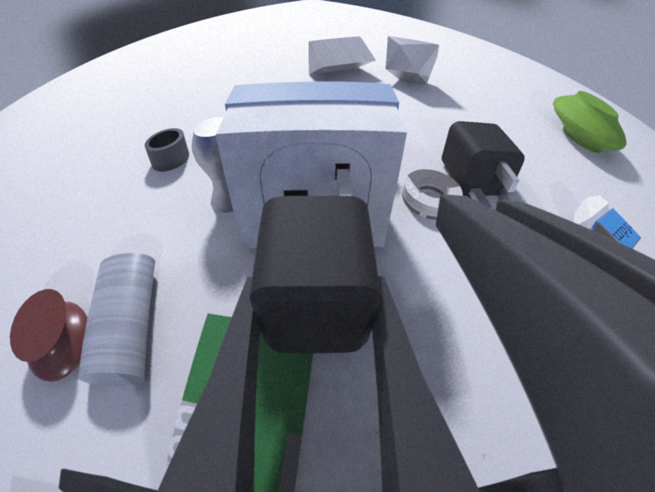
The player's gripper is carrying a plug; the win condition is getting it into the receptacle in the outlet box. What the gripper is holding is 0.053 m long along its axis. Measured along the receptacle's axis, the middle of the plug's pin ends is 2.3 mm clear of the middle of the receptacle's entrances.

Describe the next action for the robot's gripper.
It's lined up and straight, so slide it straight in.

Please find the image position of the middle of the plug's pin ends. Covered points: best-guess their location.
(315, 199)

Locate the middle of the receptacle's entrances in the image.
(315, 195)

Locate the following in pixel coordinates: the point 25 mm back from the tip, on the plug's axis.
(315, 251)

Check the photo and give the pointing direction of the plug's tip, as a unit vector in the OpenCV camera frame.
[-0.02, -0.76, 0.64]

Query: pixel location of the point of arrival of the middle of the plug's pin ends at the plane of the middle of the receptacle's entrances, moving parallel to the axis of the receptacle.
(315, 195)

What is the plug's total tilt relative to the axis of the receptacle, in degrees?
0°
